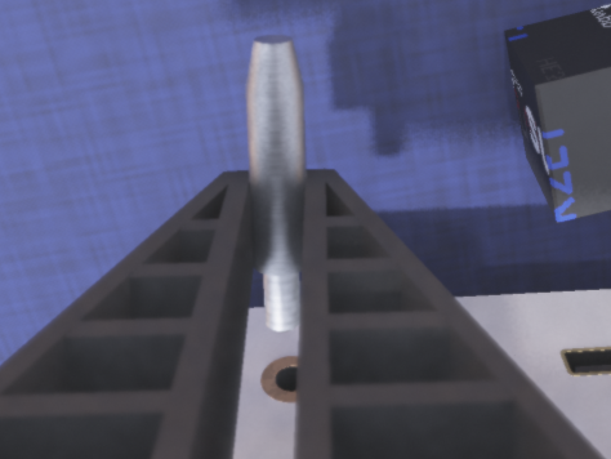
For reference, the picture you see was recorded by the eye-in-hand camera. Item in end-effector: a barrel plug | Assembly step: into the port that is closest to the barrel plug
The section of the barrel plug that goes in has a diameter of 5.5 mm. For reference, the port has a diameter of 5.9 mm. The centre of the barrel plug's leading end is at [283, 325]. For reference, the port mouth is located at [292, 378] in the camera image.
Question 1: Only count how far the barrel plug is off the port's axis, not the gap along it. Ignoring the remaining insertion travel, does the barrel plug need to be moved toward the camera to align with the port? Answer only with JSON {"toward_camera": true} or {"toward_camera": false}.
{"toward_camera": false}
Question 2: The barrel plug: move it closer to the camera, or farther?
Farther
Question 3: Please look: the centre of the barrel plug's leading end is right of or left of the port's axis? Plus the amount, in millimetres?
Left, 1 mm
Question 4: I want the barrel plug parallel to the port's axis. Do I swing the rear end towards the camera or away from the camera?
Towards
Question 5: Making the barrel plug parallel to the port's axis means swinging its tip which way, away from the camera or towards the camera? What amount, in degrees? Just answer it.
Away, 10°
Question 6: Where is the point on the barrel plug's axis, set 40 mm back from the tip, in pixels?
[274, 81]
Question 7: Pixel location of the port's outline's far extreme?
[292, 365]
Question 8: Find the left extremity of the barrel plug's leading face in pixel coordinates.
[270, 326]
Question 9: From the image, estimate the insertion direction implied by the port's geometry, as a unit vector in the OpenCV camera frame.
[-0.01, 0.90, 0.44]
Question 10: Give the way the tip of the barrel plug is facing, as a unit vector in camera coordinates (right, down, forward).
[0.01, 0.96, 0.28]
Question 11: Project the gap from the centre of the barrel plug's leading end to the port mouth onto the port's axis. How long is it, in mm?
13 mm
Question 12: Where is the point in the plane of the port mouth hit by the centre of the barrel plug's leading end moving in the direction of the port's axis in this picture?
[285, 389]
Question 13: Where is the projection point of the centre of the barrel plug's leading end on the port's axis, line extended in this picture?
[290, 316]
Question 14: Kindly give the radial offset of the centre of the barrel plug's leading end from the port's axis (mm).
3 mm
